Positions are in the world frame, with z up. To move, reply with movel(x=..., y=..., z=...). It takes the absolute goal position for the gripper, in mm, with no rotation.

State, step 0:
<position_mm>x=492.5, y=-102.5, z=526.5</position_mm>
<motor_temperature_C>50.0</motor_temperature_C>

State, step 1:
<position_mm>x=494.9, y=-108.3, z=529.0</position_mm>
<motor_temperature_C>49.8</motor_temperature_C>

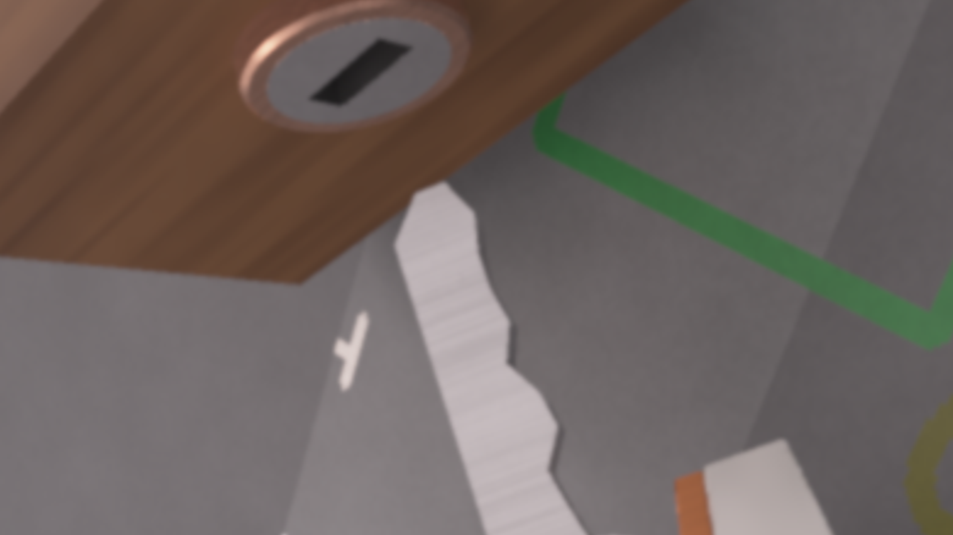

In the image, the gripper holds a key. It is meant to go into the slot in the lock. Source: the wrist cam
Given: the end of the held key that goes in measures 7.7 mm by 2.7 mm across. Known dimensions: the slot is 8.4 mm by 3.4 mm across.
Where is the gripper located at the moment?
x=494.9, y=-108.3, z=529.0
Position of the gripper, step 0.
x=492.5, y=-102.5, z=526.5
